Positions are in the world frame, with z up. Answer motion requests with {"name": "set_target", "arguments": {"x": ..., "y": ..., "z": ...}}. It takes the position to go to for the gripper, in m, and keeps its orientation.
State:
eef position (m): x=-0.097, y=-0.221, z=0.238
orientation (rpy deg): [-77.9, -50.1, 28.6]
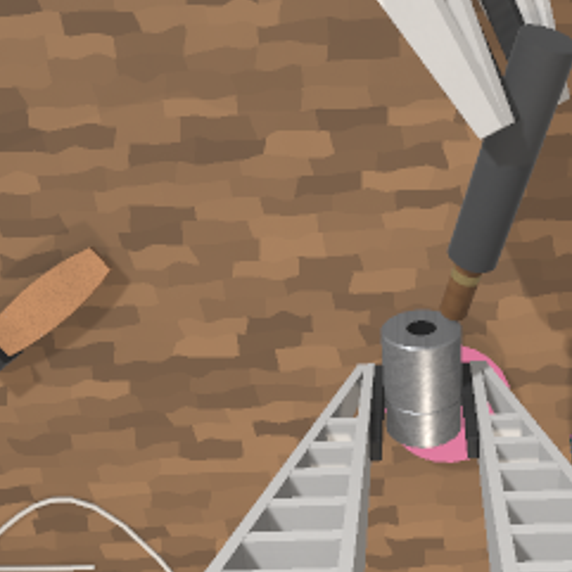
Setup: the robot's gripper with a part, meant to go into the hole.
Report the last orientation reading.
[-77.9, -50.1, 28.6]
